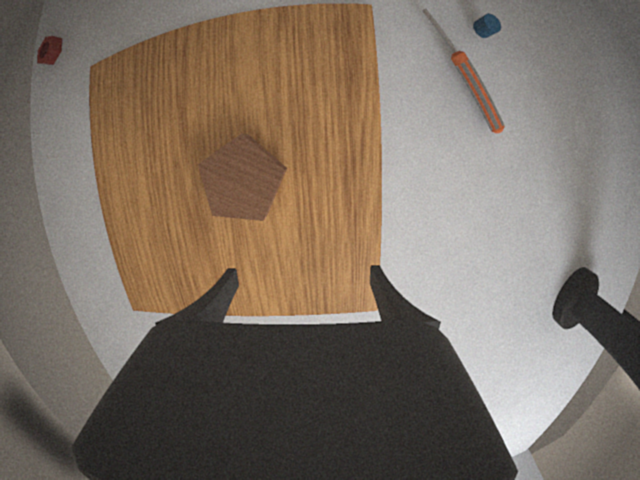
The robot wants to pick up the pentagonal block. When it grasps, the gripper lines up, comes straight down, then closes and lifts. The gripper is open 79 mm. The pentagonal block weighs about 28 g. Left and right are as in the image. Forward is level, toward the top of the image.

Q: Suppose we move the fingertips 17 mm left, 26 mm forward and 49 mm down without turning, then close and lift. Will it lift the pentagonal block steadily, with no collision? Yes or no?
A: No
